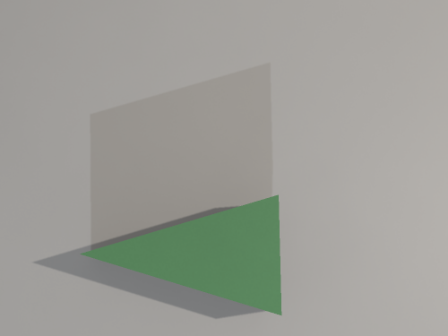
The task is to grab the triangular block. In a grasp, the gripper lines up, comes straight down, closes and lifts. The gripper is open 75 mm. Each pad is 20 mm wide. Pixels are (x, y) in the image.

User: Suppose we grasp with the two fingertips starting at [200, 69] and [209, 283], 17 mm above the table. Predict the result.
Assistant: A finger hits the triangular block on the way in.
